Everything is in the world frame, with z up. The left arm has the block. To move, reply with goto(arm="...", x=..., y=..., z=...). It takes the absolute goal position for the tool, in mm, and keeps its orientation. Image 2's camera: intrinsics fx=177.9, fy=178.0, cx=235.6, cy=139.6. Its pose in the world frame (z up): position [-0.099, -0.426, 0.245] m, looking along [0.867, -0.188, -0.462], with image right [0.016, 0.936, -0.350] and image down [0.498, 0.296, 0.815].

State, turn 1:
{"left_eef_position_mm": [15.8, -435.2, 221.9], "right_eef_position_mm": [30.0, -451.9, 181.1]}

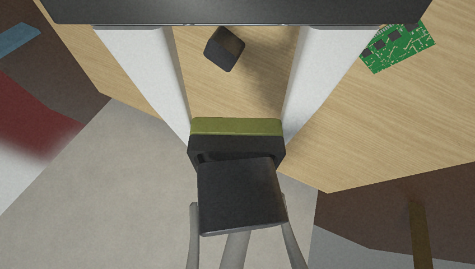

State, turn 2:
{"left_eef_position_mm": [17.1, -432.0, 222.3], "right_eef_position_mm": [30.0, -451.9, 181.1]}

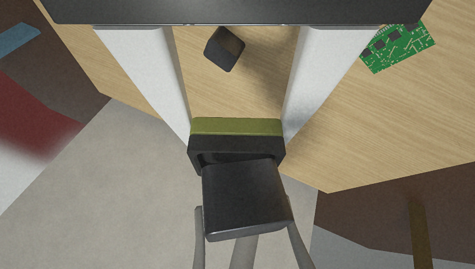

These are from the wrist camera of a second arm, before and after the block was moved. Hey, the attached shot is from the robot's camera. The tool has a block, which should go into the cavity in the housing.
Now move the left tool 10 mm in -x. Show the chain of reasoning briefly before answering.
Now at [17.1, -432.0, 222.3]
Move by [-10.0, 0.0, 0.0]
x: 17.1 - 10.0 = 7.1
y: -432.0 + 0.0 = -432.0
z: 222.3 + 0.0 = 222.3
So: goto(arm="left", x=7.1, y=-432.0, z=222.3)
